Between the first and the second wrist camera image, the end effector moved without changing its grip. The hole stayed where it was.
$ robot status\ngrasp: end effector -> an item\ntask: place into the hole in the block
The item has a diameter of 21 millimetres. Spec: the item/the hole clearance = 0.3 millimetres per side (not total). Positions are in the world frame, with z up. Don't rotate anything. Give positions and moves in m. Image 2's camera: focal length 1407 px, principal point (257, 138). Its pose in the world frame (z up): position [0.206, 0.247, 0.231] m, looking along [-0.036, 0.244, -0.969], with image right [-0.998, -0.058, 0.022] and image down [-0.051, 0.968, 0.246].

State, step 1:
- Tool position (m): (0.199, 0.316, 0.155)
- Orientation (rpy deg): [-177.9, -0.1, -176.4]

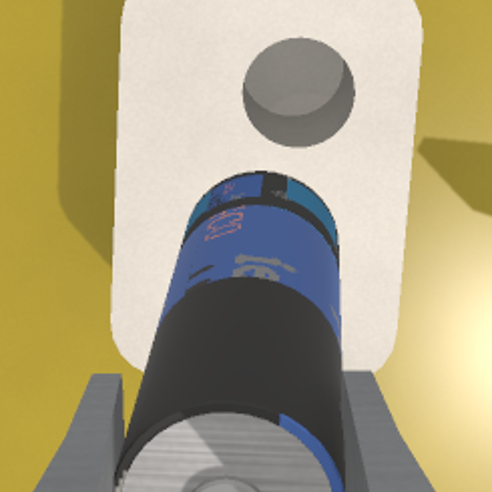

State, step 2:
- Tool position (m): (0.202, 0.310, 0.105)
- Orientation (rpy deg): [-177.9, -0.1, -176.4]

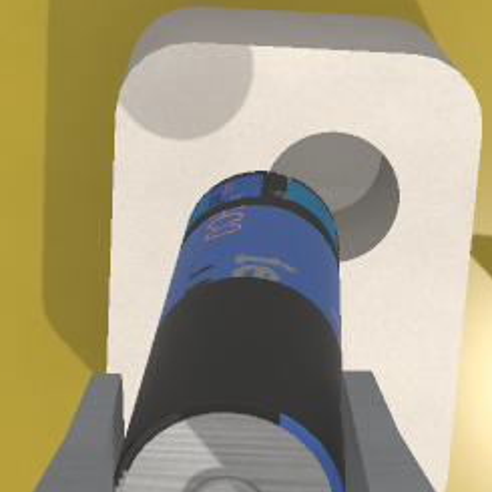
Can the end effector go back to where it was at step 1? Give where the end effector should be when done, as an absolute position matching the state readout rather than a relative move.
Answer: (0.199, 0.316, 0.155)

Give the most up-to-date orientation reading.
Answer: [-177.9, -0.1, -176.4]

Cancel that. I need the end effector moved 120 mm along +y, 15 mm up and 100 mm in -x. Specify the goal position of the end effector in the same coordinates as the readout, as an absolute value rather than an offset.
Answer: (0.102, 0.430, 0.120)
